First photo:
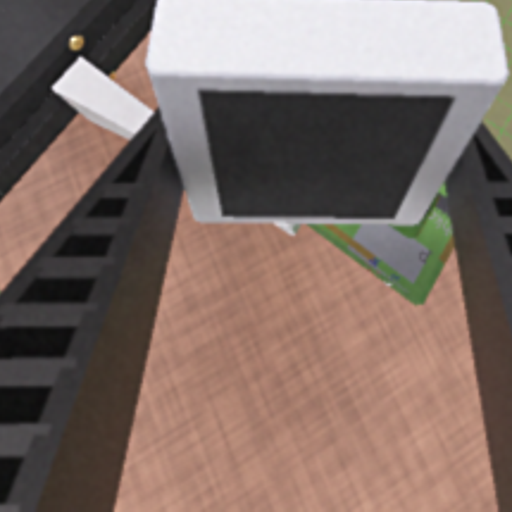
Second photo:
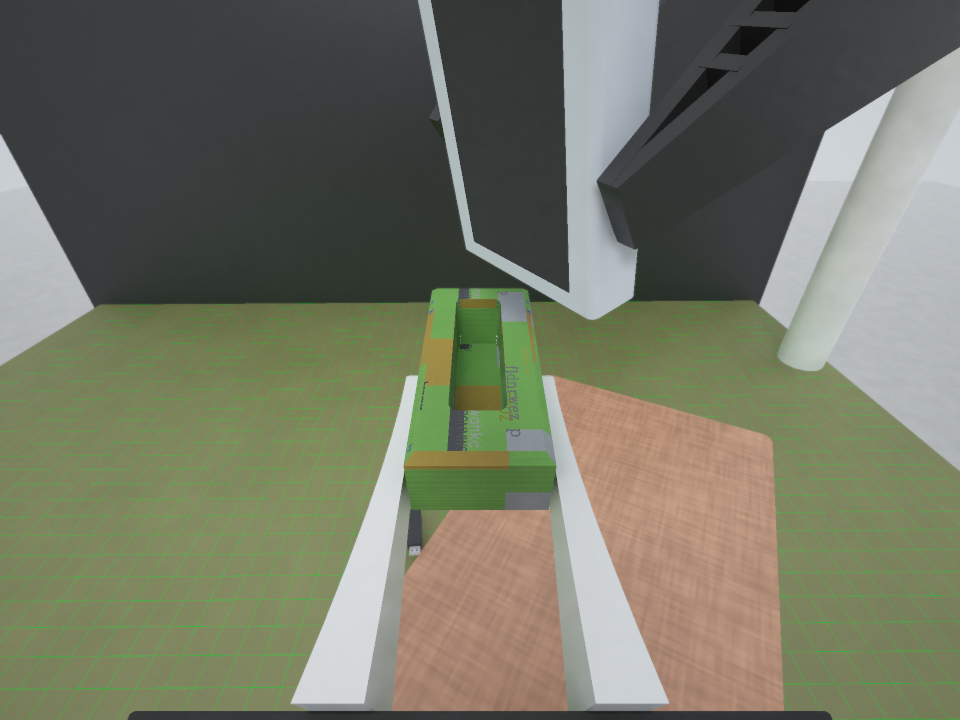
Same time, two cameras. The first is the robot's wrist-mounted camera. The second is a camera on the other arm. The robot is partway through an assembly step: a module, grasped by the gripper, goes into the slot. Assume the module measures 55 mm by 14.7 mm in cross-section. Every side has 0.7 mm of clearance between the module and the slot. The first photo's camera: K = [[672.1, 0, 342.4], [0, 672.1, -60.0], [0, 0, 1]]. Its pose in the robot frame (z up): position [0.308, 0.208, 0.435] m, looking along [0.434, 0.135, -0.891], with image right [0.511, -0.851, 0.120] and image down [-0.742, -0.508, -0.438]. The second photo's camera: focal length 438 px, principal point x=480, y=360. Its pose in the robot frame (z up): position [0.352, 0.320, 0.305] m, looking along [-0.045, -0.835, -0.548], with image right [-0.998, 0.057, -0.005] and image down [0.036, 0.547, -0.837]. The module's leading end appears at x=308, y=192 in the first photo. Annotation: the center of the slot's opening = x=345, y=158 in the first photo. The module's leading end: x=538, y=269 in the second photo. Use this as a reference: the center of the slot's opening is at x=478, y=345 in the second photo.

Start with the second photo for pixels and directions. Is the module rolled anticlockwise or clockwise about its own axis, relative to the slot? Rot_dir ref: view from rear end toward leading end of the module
anticlockwise

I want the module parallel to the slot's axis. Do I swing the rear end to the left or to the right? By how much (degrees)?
right, 9°

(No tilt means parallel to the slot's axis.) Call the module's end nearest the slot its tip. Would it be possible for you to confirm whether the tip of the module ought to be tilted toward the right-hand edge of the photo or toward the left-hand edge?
It ought to be tilted toward the left-hand edge.

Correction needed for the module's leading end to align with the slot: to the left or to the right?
left

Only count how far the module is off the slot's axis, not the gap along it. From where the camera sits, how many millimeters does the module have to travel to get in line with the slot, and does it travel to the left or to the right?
16.9 mm, to the left

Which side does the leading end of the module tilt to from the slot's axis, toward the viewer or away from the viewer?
away

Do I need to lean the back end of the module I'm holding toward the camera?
No.
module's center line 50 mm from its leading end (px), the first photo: x=320, y=107
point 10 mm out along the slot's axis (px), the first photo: x=346, y=151
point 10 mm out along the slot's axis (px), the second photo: x=478, y=319
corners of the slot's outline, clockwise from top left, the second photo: x=456, y=298, x=500, y=298, x=507, y=410, x=447, y=410
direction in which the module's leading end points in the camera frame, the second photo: [0.16, 0.74, 0.65]
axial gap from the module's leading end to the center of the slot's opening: 27.0 mm
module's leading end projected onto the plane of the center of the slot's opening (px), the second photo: x=531, y=347
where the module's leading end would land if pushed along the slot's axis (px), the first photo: x=310, y=208

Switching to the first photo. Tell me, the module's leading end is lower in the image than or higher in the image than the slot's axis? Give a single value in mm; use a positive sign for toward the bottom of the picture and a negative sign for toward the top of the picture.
13.6
